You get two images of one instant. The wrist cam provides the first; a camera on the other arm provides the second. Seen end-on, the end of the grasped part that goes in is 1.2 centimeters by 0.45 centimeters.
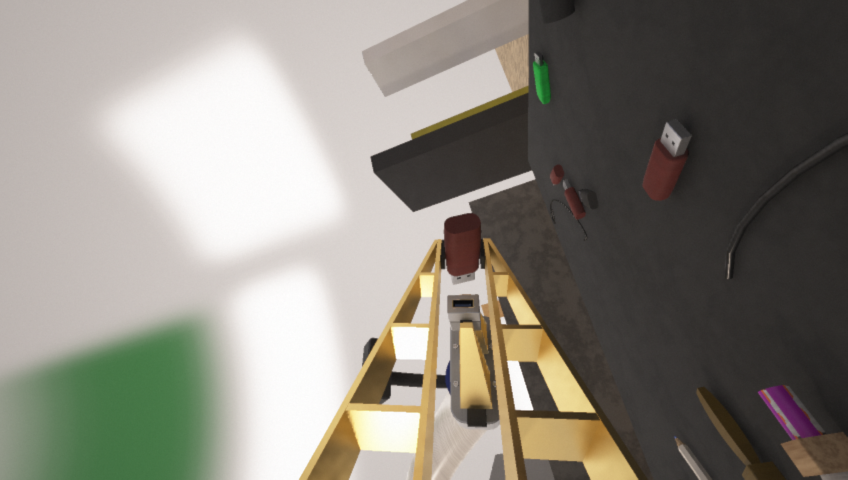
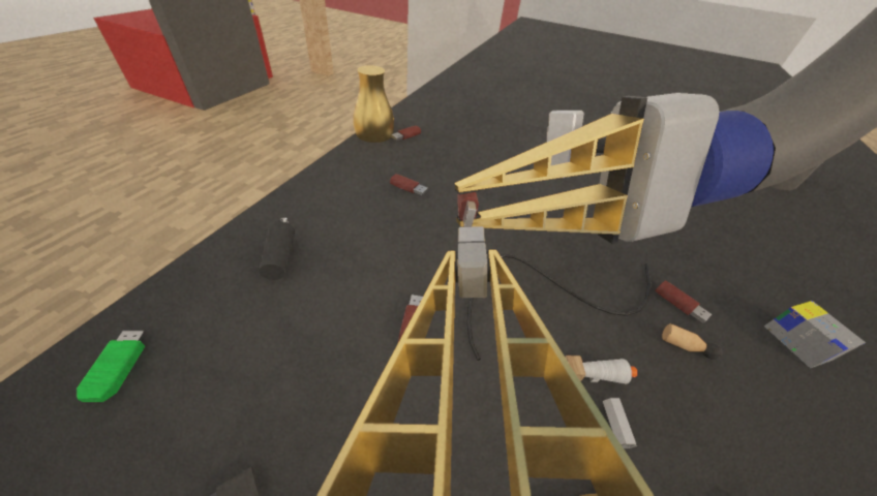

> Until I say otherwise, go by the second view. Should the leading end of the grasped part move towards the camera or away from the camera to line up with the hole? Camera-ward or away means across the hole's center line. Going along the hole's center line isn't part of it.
Towards

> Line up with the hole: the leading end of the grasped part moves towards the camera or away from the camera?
Towards

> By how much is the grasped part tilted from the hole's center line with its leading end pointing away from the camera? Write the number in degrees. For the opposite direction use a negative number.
-4.0

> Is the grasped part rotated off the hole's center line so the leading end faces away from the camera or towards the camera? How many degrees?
Towards, 4.0°

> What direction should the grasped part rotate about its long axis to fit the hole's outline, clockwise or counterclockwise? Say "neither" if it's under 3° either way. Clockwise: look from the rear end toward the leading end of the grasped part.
Clockwise

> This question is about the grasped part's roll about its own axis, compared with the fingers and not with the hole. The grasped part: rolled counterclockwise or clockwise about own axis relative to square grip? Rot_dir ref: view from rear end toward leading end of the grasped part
Counterclockwise

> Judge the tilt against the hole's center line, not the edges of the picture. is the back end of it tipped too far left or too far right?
left

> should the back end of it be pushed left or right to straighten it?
right
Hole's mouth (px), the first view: (462, 303)
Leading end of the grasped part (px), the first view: (462, 279)
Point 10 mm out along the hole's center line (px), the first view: (461, 296)
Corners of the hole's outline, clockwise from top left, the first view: (452, 300), (473, 299), (473, 307), (452, 307)
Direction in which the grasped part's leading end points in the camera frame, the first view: [0.10, 0.62, 0.78]
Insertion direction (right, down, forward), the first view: [0.17, 0.58, 0.80]
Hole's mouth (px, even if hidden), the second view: (471, 243)
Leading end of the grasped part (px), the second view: (470, 218)
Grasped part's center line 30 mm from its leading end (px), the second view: (467, 199)
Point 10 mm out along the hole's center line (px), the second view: (471, 233)
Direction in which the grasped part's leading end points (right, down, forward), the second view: [-0.02, 0.49, -0.87]
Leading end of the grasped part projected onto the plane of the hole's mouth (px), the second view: (471, 247)
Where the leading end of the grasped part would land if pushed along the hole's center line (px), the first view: (466, 303)

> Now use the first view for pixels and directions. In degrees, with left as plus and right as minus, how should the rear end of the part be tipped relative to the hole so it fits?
+4.3°

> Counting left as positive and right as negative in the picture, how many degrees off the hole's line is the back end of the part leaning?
-4.3°

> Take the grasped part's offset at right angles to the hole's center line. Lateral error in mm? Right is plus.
2 mm
